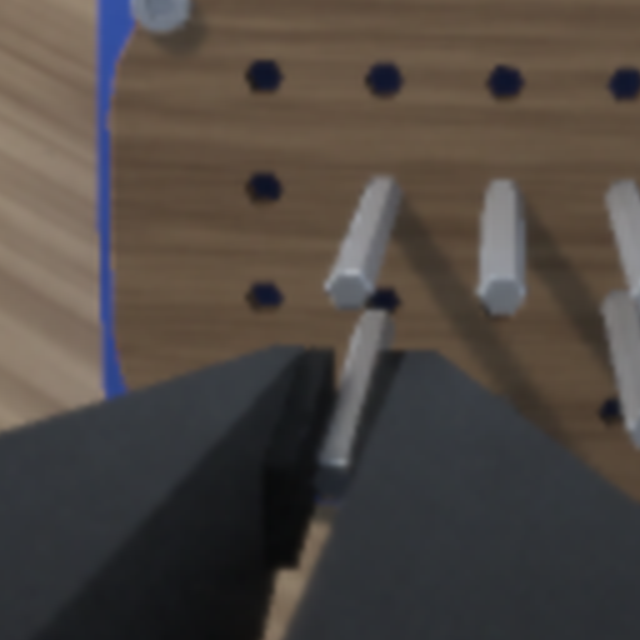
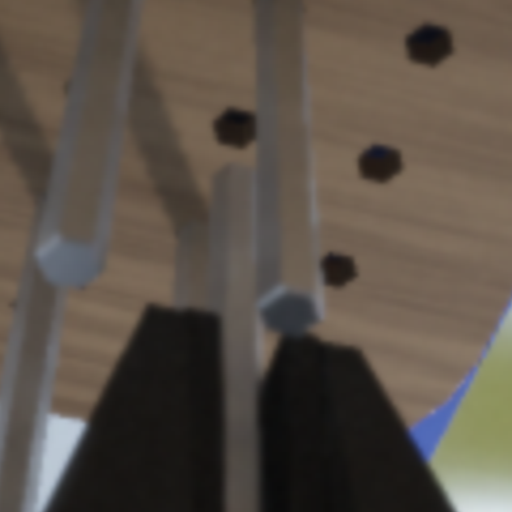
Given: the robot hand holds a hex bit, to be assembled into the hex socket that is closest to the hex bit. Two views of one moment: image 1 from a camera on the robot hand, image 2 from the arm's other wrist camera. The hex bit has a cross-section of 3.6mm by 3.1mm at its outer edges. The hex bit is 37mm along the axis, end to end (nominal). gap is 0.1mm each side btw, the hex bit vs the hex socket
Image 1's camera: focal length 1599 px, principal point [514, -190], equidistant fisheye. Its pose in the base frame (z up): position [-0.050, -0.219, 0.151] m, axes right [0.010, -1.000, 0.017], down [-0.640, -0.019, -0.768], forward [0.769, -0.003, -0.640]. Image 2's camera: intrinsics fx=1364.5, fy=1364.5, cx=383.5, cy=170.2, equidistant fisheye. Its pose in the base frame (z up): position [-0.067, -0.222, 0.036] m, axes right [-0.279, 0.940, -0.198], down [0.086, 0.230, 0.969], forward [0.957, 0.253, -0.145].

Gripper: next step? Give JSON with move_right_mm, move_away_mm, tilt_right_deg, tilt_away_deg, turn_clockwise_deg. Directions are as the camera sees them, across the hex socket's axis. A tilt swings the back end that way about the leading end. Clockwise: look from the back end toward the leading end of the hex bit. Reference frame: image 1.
{"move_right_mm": 0.0, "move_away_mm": -0.1, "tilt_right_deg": 0, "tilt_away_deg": 0, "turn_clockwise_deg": 0}
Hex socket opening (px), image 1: [382, 303]
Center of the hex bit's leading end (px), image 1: [376, 325]
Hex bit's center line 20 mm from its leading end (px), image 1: [356, 397]
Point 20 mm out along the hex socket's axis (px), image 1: [364, 370]
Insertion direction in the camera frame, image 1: [0.00, 0.02, 1.00]
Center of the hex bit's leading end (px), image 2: [235, 180]
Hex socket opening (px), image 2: [236, 128]
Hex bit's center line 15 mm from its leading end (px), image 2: [234, 321]
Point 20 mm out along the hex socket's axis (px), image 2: [234, 302]
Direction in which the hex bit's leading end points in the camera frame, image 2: [-0.08, -0.57, 0.82]
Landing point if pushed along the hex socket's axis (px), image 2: [236, 127]
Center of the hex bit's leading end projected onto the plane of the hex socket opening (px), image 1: [382, 304]
